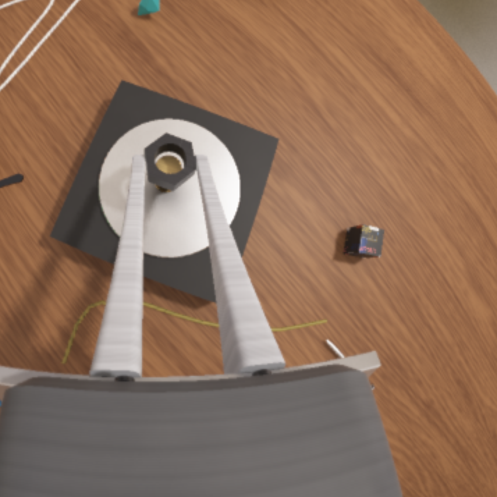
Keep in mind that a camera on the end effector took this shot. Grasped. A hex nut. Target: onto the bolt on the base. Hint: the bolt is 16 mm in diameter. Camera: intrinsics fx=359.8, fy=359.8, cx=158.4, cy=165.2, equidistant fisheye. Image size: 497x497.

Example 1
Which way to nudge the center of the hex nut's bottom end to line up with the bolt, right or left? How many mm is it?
0.0 mm
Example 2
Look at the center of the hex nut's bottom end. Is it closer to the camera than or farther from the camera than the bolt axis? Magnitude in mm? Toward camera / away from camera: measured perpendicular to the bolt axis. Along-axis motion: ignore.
0.0 mm
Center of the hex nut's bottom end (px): [168, 166]
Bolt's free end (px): [168, 167]
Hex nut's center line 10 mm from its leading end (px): [170, 160]
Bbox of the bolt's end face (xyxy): [155, 155, 181, 180]
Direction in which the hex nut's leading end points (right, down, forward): [-0.03, 0.30, 0.95]
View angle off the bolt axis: 15°
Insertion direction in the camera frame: [-0.02, 0.27, 0.96]
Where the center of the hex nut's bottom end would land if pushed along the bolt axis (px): [168, 167]
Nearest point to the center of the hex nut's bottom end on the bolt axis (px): [168, 166]
